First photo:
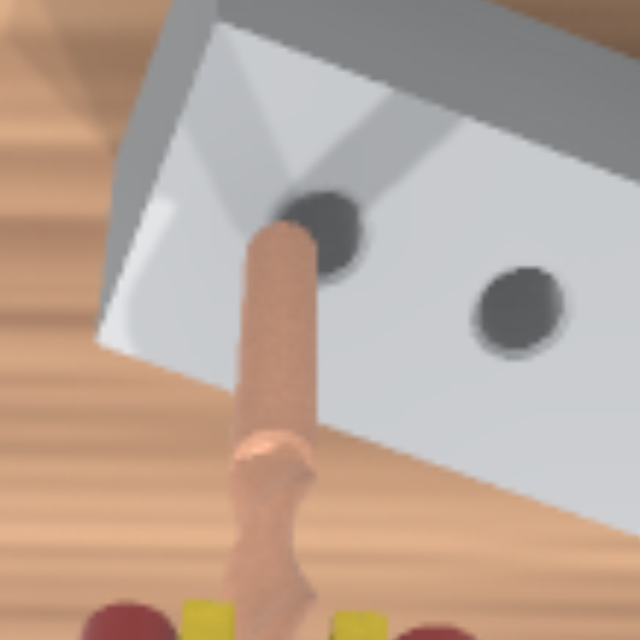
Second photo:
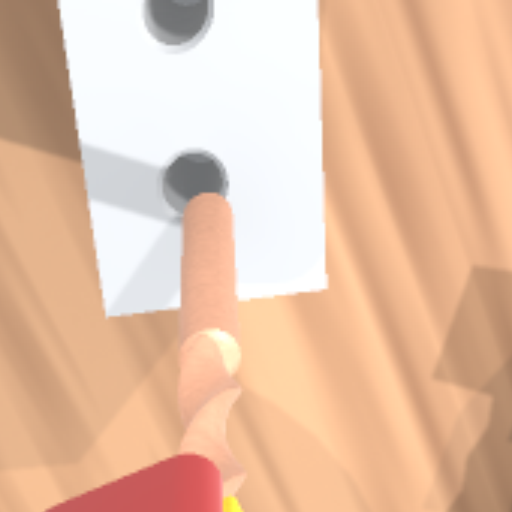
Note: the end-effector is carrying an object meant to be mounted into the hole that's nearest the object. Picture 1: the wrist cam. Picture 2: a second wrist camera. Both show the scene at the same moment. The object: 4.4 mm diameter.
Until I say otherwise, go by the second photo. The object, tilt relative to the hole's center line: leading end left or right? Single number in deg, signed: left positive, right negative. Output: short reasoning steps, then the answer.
Leading end at [207, 216]
30 mm back along its center line: [209, 374]
If it were straight, that would be at [182, 366]
The difference has a component of 28.0 px right
At about 14.35 px/mm, that's 28.0 / 14.35 = 2.0 mm
Its back end leans asin(2.0 / 30) = 4° that way, so its leading end points left
Final answer: 4
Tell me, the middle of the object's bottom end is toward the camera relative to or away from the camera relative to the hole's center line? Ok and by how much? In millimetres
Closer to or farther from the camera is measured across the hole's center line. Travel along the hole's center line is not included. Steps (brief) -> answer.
The second photo: leading end at [207, 216], hole at [191, 186]
The first photo: leading end at [281, 254], hole at [320, 237]
Let g be the gap along the axis, d the offset away from the second photo's camera, and s the offset to the right in the second photo
s ≈ 1.8 mm
In the second photo it looks 2.1 mm out along the axis: 0.31 g + 0.95 d - 0.02 s = 2.1
In the first photo it looks 0.5 mm out along the axis: 0.33 g - 0.72 d + 0.61 s = 0.5
Solving: g = 1.8 mm, d = 1.7 mm
Final answer: away, 1.7 mm
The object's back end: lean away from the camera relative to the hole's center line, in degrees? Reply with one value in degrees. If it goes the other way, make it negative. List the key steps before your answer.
Leading end at [207, 216]
30 mm back along its center line: [209, 374]
If it were straight, that would be at [182, 366]
The difference has a component of 4.6 px away from the camera
At about 13.52 px/mm, that's 4.6 / 13.52 = 0.3 mm
Its back end leans asin(0.3 / 30) = 1° that way, so its leading end points toward the camera
Final answer: 1
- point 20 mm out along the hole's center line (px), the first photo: [340, 364]
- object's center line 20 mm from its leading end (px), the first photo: [276, 401]
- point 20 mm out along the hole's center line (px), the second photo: [174, 273]
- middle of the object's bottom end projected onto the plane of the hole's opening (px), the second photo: [208, 209]
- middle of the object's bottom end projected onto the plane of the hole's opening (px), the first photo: [280, 244]
